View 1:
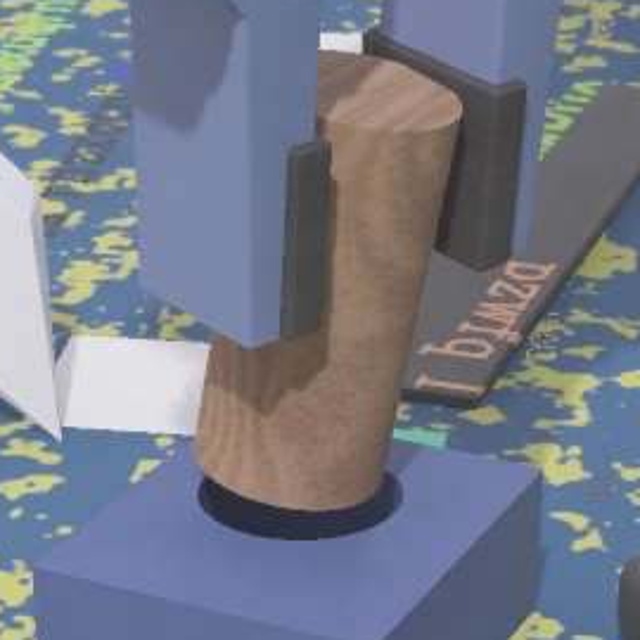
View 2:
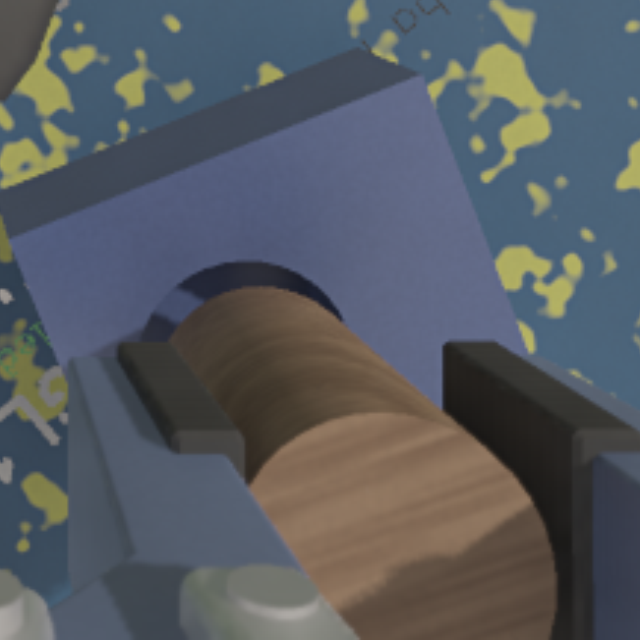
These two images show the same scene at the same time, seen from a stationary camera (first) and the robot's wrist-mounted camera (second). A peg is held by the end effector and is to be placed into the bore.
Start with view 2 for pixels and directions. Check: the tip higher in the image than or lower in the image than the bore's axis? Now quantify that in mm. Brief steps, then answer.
Tip at (263, 394), bore at (245, 368)
Gap along the axis ≈ 4.1 mm
Pushed straight in, it lands at (252, 378)
Its miss has a component of 10.0 px toward the bottom of the picture
Scale that way ≈ 8.69 px/mm
Offset = 10.0 / 8.69 = 1.2 mm
So: 1.2 mm lower
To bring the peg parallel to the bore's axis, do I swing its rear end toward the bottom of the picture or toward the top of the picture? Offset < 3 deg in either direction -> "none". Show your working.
Tip at (263, 394)
30 mm back along its center line: (332, 493)
If it were straight, that would be at (368, 546)
The difference has a component of 49.9 px toward the top of the picture
At about 11.38 px/mm, that's 49.9 / 11.38 = 4.4 mm
Its rear end leans asin(4.4 / 30) = 8° that way, so its tip points toward the bottom of the picture
So: down
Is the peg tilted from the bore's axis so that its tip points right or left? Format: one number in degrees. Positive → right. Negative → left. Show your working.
Tip at (263, 394)
30 mm back along its center line: (332, 493)
If it were straight, that would be at (368, 546)
The difference has a component of 34.8 px left
At about 11.73 px/mm, that's 34.8 / 11.73 = 3.0 mm
Its rear end leans asin(3.0 / 30) = 6° that way, so its tip points right
So: 6
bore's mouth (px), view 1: (300, 493)
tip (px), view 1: (288, 461)
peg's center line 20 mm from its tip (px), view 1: (317, 309)
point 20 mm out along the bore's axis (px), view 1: (300, 337)
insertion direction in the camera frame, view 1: [-0.01, 0.85, 0.52]
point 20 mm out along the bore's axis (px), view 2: (303, 453)
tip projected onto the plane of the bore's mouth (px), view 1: (288, 492)
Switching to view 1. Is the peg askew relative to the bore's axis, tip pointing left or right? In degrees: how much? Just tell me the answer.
10 deg left
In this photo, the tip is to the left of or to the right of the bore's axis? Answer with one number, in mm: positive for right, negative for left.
-1.4
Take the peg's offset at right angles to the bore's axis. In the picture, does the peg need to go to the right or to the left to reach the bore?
It needs to go to the right.
